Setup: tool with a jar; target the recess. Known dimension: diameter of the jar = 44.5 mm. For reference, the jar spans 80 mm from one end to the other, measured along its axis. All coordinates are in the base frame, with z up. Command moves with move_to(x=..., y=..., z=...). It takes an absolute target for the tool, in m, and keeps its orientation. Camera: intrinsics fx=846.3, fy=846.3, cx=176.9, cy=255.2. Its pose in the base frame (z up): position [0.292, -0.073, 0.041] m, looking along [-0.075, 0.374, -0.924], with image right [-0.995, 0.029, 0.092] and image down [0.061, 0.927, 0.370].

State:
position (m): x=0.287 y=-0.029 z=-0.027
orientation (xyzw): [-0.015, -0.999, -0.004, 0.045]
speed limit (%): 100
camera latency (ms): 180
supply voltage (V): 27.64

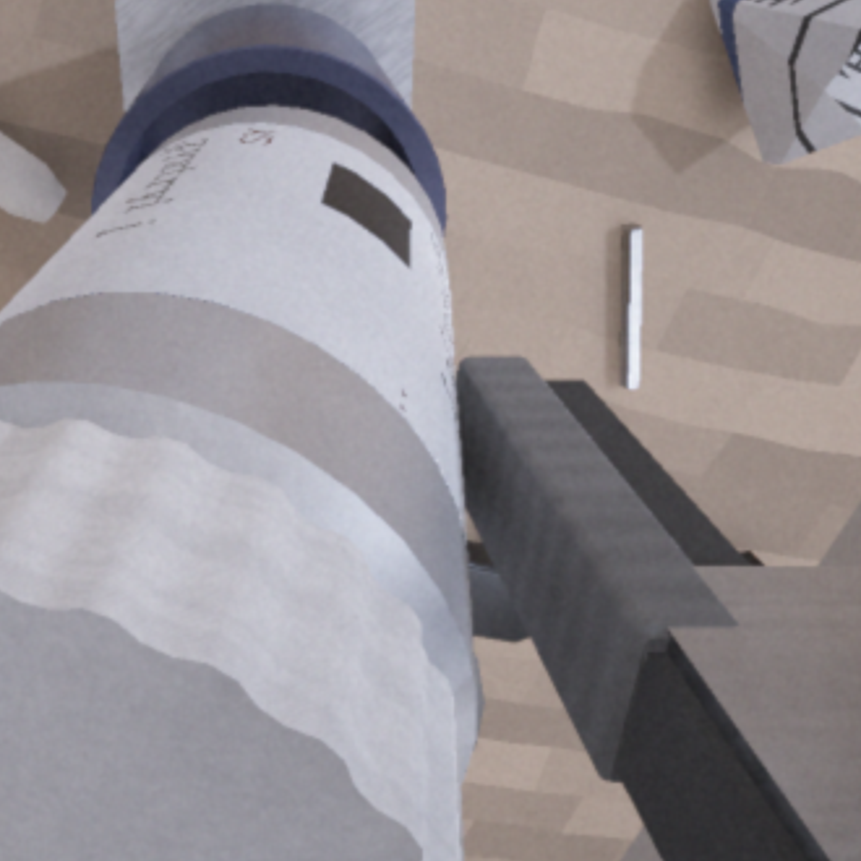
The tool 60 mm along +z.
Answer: move_to(x=0.287, y=-0.029, z=0.033)
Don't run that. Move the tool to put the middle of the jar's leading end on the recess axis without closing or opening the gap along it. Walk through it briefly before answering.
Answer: Now at x=0.287 y=-0.029 z=-0.027
Move by x=0.001 y=0.000 z=0.000
x: 0.287 + 0.001 = 0.288
y: -0.029 + 0.000 = -0.029
z: -0.027 + 0.000 = -0.027
So: move_to(x=0.288, y=-0.029, z=-0.027)
